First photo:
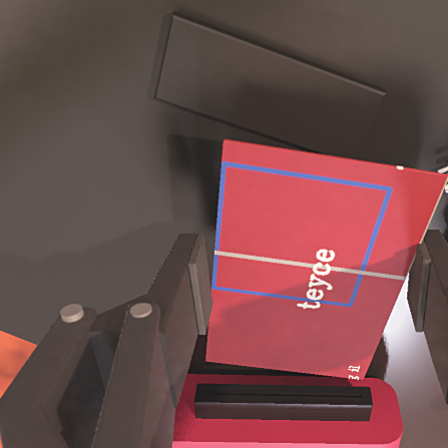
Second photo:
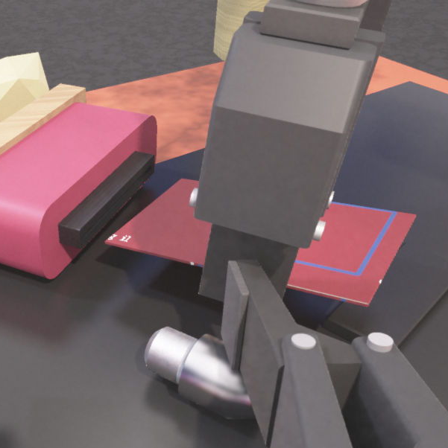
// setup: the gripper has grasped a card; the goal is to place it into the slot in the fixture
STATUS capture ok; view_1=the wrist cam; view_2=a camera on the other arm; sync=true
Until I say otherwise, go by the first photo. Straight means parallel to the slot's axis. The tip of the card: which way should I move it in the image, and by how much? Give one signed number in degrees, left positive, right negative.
-7°
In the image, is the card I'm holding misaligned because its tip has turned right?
No
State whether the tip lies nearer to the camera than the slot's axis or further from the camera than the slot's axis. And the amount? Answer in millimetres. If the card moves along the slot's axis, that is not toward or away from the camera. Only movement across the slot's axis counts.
1.7 mm further
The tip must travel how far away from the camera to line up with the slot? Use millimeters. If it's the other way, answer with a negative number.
-1.7
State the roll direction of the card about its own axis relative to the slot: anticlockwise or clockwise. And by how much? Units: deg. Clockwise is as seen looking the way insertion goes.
2° clockwise
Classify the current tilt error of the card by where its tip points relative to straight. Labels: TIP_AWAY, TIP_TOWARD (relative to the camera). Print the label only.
TIP_AWAY
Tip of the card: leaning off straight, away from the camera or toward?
Away
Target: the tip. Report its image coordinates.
[285, 369]
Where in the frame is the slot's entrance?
[284, 394]
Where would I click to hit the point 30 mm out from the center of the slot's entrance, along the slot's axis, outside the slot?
[287, 331]
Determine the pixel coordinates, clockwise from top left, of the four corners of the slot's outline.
[208, 391], [359, 393], [359, 397], [207, 394]
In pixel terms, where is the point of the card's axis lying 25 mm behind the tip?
[297, 323]
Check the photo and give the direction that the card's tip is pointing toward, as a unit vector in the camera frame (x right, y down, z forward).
[-0.17, 0.72, 0.67]
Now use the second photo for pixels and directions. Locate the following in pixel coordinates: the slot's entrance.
[120, 198]
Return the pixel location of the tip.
[145, 208]
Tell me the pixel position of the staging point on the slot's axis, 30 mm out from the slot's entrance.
[195, 216]
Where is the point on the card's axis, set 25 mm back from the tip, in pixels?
[206, 220]
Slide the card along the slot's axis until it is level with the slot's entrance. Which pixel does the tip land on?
[120, 202]
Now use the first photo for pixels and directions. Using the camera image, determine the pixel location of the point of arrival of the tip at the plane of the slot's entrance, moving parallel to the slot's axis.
[284, 390]
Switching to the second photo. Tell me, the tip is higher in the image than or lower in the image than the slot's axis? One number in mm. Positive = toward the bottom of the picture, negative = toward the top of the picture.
1.4
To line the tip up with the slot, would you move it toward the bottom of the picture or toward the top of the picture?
up
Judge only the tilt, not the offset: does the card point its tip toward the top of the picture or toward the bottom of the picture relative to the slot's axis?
down
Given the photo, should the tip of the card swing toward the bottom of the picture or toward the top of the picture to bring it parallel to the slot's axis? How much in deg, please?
3° up
